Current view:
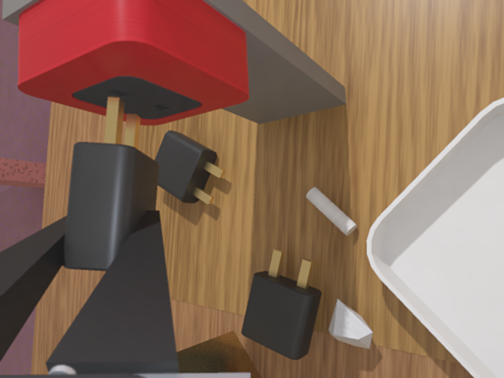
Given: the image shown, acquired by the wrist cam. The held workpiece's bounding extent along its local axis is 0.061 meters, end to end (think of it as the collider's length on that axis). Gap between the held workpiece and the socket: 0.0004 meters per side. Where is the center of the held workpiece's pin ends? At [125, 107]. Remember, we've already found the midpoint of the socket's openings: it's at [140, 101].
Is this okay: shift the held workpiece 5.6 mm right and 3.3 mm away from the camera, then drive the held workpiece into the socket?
Not yet. Swing the held workpiece's rear end 6 degrees right and 4 degrees towards the camera, pivoting on its leading end. Turn it 33 degrees counterclockwise, as seen from its rear end. Then make that move, and push it straight in.

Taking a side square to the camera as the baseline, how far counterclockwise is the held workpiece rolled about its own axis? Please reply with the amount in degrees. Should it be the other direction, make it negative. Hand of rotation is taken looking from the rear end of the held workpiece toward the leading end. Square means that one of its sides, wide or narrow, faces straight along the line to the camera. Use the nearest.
+18

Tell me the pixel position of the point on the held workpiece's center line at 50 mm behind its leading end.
[114, 235]

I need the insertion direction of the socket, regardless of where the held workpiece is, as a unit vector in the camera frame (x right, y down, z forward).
[-0.05, -0.99, 0.12]

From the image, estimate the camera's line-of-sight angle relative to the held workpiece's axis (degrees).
76 degrees

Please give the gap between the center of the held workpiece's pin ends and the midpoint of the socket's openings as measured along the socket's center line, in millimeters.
4.0 mm

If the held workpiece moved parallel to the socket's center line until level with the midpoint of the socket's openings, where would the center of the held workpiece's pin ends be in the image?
[125, 97]

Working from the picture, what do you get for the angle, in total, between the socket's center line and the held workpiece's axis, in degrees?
7 degrees
